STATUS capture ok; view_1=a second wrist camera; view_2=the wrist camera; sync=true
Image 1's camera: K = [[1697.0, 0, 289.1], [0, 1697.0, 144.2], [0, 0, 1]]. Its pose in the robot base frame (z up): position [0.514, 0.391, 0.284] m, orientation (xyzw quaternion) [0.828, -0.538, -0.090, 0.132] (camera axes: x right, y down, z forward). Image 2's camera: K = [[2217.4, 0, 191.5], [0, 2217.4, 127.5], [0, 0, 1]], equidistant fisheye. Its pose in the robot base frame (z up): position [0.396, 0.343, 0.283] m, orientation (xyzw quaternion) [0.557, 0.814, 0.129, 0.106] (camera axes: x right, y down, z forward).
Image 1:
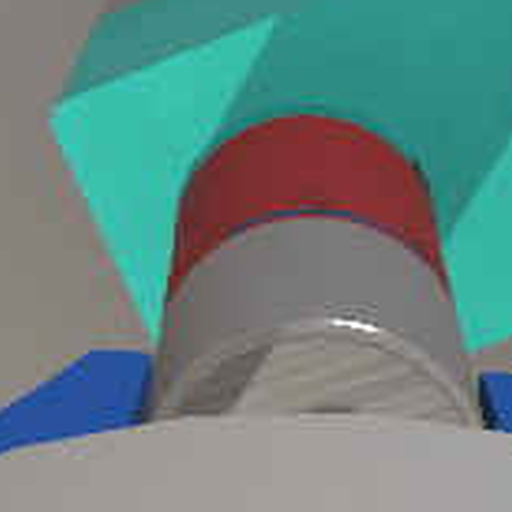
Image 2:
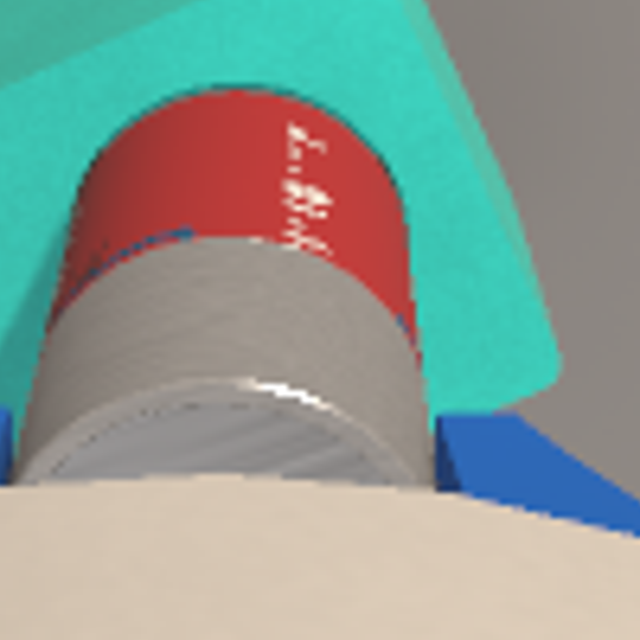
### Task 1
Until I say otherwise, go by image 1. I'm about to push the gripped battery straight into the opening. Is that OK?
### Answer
Yes. It's lined up and straight, so push it straight in.
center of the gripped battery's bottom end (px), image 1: (305, 236)
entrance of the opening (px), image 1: (305, 229)
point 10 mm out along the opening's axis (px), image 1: (305, 266)
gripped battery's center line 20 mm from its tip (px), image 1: (308, 317)
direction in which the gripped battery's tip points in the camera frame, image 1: [-0.01, -0.31, 0.95]
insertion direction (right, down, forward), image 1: [0.01, -0.32, 0.95]
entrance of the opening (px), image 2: (238, 245)
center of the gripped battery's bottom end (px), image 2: (238, 248)
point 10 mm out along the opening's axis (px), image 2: (237, 296)
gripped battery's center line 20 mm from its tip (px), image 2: (231, 360)
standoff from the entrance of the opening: 1 mm
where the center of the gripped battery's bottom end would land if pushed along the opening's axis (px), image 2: (238, 241)
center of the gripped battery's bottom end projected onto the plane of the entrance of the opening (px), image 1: (305, 231)
